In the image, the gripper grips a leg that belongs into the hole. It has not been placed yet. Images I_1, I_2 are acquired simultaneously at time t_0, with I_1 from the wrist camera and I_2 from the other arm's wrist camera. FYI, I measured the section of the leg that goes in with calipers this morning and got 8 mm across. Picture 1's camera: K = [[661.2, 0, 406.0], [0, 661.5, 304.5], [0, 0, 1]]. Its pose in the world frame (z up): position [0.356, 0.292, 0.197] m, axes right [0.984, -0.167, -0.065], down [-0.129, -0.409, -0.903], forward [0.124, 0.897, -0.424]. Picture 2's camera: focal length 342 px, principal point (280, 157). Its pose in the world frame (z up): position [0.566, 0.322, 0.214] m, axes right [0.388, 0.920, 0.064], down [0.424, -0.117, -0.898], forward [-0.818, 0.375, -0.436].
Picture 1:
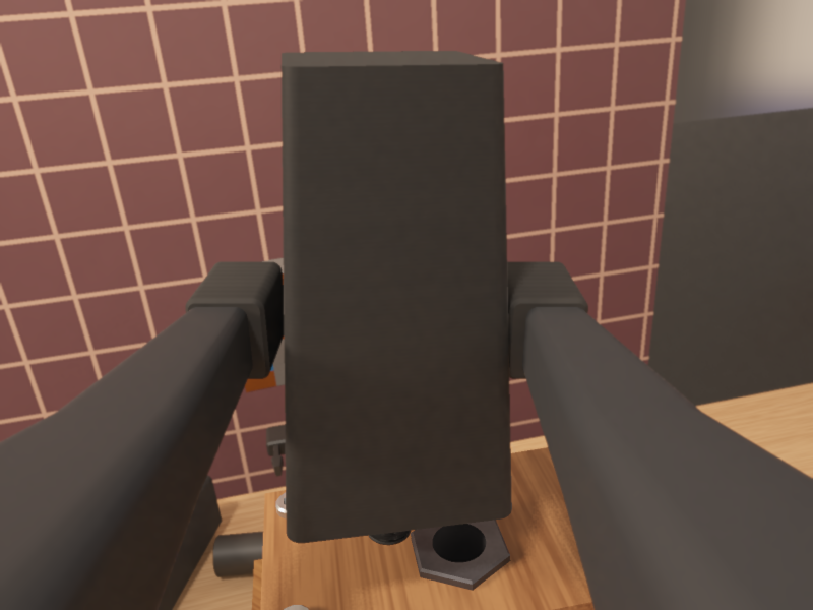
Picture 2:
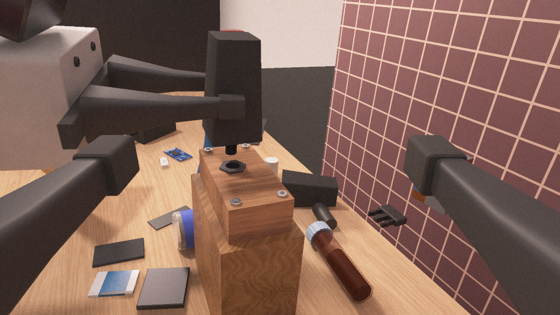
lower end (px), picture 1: (388, 529)
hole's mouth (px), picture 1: (459, 541)
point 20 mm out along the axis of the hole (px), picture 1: (455, 448)
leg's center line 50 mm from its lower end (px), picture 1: (384, 254)
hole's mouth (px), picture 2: (232, 165)
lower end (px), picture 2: (230, 152)
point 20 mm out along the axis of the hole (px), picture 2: (232, 137)
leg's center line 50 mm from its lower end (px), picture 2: (232, 80)
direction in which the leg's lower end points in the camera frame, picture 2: [-0.09, 0.87, 0.49]
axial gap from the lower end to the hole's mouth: 3.6 mm
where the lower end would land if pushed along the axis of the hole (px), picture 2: (230, 157)
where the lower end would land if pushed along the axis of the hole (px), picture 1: (390, 545)
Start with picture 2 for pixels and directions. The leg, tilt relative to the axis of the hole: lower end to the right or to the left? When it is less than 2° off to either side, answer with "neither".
neither
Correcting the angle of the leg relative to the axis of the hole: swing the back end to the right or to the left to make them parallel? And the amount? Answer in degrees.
left, 1°
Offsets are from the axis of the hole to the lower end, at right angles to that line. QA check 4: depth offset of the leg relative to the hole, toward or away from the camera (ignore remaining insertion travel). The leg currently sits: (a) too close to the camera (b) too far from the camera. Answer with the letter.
b
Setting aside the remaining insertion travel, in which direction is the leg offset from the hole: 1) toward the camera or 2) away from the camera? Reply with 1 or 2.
2
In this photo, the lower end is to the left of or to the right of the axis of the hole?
left
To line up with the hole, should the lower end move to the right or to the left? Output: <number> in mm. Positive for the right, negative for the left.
1.3
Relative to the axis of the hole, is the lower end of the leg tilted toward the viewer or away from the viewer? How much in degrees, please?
away, 4°
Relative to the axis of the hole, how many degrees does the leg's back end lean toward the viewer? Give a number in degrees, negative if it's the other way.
4
